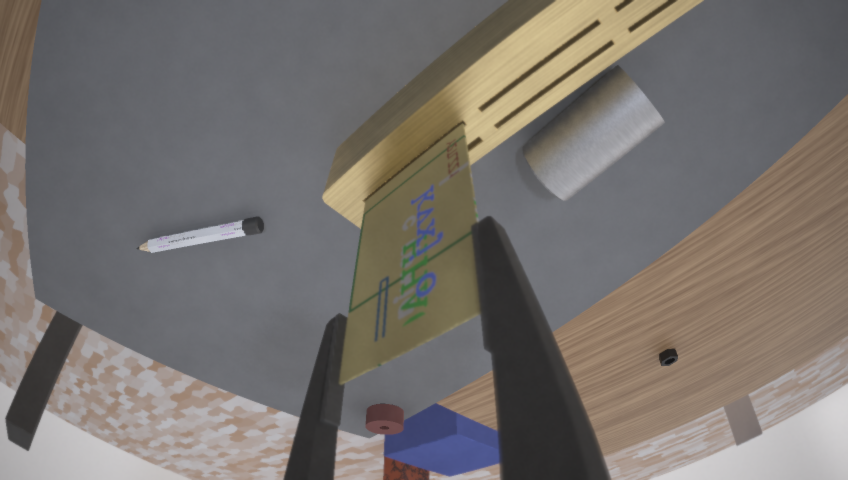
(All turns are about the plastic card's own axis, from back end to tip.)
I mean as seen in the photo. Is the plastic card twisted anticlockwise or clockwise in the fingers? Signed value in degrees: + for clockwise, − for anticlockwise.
0
